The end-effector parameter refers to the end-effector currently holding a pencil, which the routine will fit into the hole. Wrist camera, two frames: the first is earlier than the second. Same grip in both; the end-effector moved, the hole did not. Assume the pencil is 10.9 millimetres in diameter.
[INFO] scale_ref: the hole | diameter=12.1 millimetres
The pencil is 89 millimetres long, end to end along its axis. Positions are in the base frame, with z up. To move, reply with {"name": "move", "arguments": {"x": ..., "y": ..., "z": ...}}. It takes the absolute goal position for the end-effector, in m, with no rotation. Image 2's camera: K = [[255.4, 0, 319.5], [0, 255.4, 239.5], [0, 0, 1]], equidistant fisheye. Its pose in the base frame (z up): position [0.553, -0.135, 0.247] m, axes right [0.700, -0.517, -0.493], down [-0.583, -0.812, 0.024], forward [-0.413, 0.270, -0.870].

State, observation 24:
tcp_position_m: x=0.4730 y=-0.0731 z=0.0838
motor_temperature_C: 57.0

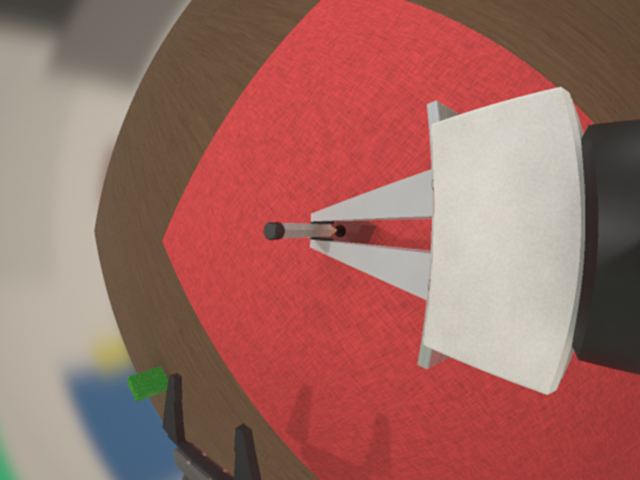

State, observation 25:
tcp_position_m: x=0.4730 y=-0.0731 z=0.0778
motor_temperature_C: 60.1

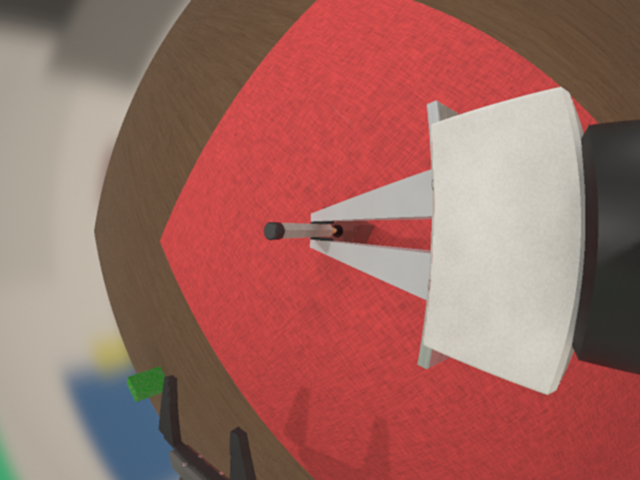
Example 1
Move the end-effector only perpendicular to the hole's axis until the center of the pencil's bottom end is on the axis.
{"name": "move", "arguments": {"x": 0.4725, "y": -0.0733, "z": 0.0778}}

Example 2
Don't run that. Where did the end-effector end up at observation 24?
x=0.4730 y=-0.0731 z=0.0838

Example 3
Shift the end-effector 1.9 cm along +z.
{"name": "move", "arguments": {"x": 0.4730, "y": -0.0731, "z": 0.0968}}
